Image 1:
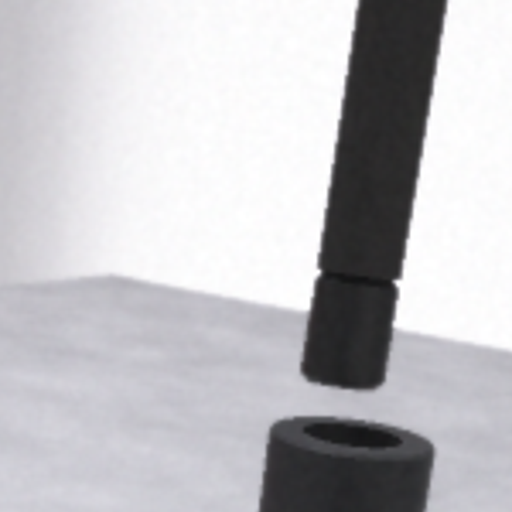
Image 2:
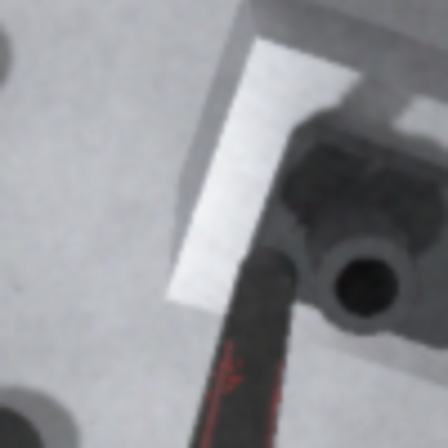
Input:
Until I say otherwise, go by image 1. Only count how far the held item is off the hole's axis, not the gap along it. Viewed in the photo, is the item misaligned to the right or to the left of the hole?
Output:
Left

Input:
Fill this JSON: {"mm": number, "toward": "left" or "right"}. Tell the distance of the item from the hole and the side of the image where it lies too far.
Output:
{"mm": 2.2, "toward": "left"}

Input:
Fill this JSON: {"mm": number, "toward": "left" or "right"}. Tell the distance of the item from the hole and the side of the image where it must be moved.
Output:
{"mm": 2.2, "toward": "right"}

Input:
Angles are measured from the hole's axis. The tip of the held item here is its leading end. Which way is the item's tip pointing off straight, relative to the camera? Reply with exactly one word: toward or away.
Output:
toward

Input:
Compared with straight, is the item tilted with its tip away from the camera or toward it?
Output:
It's tilted with its tip toward the camera.

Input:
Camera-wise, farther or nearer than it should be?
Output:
Farther
